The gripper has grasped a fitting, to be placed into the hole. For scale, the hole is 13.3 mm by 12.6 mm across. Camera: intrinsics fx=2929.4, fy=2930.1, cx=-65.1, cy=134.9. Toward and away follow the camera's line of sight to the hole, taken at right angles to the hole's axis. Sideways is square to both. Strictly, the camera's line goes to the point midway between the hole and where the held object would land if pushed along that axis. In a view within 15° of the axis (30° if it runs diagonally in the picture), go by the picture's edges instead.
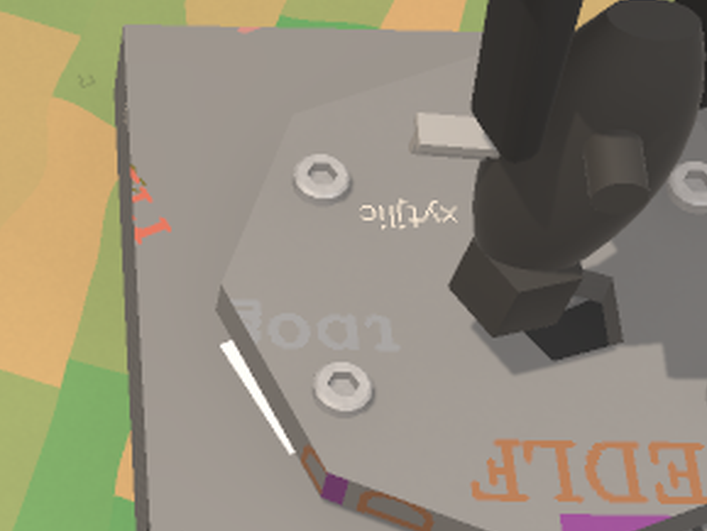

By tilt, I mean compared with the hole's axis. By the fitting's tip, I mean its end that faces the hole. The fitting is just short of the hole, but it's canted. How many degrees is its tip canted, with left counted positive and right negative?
+5°
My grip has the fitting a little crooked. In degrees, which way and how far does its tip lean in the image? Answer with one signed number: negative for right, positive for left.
5°
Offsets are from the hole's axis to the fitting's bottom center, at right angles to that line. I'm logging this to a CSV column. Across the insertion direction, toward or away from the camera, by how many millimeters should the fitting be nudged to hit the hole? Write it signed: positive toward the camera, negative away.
-7.6
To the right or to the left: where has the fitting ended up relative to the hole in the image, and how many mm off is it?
To the left, 6.3 mm
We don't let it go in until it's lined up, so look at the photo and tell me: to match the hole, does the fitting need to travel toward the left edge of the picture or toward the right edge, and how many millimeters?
Toward the right edge, 6.3 mm
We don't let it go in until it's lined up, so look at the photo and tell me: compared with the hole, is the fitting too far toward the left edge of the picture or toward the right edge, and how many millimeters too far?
Toward the left edge, 6.3 mm
